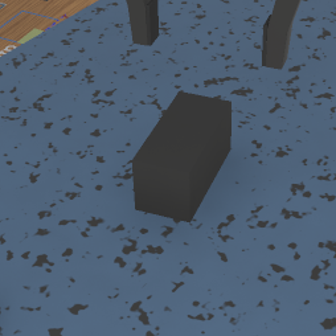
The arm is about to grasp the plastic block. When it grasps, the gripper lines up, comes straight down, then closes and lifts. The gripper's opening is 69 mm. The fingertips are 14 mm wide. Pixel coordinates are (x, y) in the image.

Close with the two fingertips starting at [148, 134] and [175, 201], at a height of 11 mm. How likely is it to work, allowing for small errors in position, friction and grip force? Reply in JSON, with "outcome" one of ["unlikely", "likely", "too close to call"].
{"outcome": "unlikely"}
